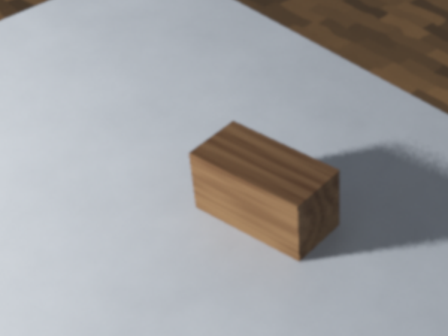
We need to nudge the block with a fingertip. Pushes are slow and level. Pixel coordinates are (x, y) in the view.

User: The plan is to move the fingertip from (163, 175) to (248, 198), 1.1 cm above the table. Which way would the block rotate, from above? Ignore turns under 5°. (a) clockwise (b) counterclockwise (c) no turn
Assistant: c
